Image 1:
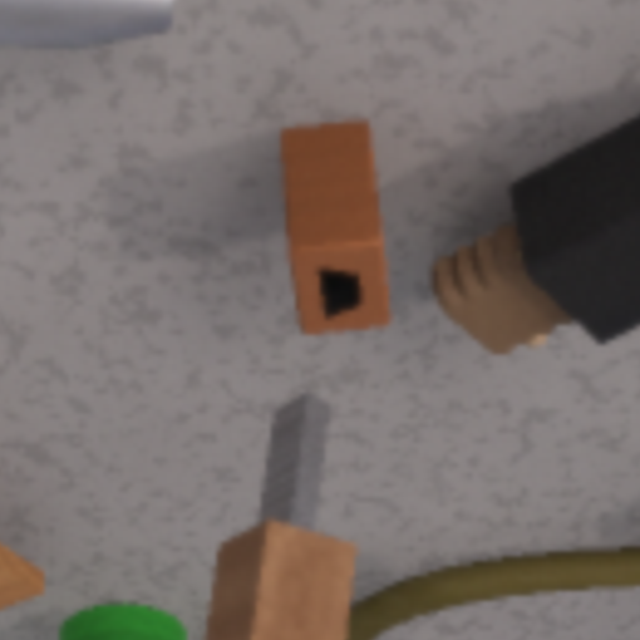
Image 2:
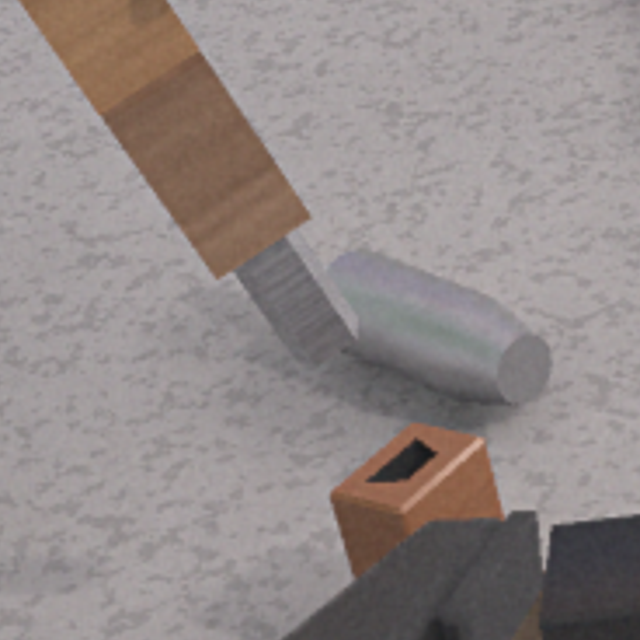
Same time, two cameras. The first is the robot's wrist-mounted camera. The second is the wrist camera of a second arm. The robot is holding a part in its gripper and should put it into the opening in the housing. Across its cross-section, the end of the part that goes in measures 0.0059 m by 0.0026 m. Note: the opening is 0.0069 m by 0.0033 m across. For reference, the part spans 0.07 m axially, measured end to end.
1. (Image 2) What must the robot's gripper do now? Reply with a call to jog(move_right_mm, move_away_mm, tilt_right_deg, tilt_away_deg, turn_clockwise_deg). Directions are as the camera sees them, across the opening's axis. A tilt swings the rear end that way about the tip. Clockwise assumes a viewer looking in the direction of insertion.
jog(3.1, -2.1, 17, 0, -34)
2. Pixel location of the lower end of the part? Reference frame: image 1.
[305, 405]
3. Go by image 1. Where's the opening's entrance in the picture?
[341, 292]
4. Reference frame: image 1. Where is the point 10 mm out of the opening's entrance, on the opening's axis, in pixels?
[350, 389]
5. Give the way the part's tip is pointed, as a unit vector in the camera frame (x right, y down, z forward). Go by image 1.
[0.12, -0.82, 0.56]
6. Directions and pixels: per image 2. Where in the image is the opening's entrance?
[406, 463]
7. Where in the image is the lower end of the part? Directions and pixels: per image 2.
[332, 347]
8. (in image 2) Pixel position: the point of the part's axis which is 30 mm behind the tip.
[114, 31]
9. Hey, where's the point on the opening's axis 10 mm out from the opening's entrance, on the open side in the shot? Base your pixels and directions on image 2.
[376, 356]
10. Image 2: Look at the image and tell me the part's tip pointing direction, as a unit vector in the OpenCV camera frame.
[0.39, 0.68, 0.62]
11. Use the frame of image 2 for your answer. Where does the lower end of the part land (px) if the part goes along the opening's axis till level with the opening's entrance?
[365, 460]
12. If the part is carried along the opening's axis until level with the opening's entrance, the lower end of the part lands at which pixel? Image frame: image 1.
[297, 302]
